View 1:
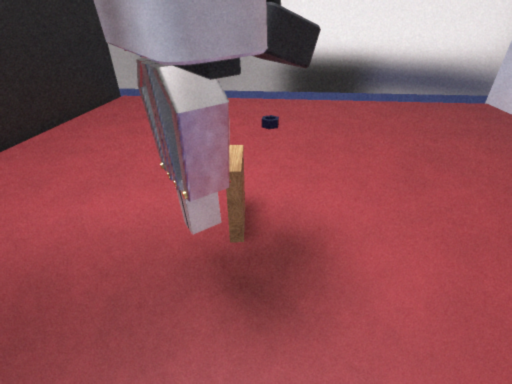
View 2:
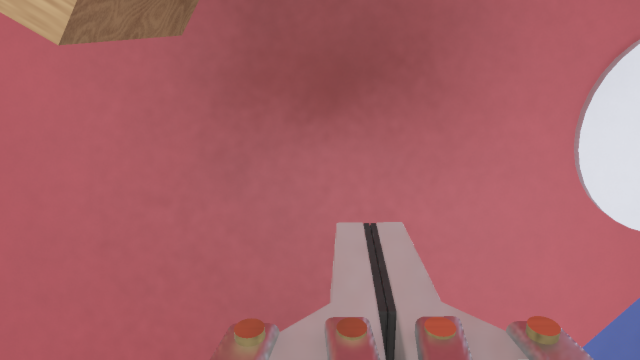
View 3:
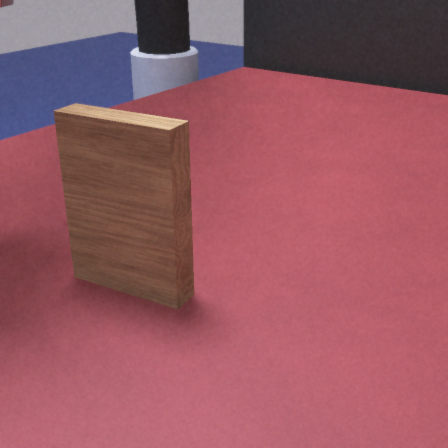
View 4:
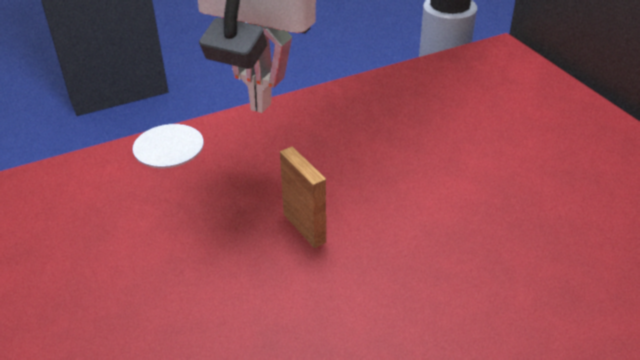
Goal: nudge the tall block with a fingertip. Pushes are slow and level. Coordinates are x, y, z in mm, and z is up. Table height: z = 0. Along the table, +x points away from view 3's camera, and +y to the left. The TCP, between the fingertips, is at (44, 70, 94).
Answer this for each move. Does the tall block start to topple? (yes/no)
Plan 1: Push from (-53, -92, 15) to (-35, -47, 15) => no
